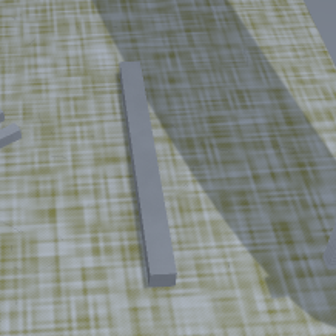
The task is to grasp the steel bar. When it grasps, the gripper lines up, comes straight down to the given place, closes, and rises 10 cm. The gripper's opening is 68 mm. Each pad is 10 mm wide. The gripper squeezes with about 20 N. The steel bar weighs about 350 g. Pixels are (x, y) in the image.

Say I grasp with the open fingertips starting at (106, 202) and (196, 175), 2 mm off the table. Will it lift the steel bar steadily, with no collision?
No
